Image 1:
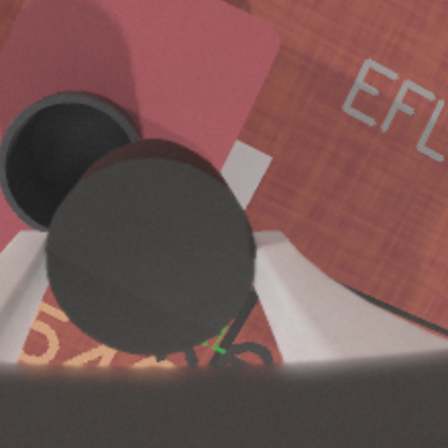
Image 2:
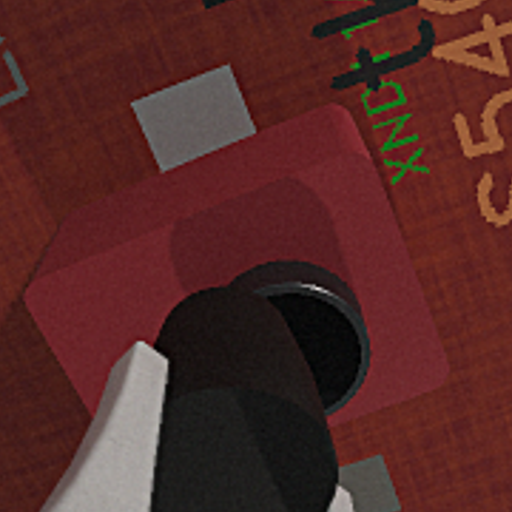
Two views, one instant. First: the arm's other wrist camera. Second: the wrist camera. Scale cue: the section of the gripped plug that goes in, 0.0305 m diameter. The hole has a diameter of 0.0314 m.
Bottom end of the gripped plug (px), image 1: [154, 196]
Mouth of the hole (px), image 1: [70, 169]
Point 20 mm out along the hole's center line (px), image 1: [60, 186]
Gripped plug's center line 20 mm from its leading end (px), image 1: [152, 223]
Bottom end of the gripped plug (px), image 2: [224, 345]
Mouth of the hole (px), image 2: [288, 359]
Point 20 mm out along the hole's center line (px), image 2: [293, 410]
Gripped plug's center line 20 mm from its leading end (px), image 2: [226, 403]
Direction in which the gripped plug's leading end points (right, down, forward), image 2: [0.00, -0.42, 0.91]
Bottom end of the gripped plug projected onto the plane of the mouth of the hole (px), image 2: [226, 298]
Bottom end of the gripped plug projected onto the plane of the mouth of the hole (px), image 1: [153, 178]
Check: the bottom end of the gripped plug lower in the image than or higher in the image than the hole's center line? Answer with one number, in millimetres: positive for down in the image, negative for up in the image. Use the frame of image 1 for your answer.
2.1
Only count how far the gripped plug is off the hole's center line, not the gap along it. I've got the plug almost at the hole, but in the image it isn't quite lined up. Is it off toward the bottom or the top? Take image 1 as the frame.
bottom
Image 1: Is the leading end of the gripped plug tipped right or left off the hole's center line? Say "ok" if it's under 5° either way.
ok
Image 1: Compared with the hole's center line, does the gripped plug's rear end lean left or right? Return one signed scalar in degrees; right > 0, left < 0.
-1
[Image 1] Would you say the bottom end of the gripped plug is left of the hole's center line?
No
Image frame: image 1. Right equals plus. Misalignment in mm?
19.5 mm
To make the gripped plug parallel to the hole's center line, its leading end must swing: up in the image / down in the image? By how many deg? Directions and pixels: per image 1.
2° down
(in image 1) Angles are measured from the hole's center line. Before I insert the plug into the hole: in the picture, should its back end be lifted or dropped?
Lifted
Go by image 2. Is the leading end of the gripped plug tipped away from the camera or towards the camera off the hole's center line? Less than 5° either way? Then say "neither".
neither
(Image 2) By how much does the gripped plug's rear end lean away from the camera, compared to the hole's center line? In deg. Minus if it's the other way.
0
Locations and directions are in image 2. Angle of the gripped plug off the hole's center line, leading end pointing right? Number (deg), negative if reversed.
-2
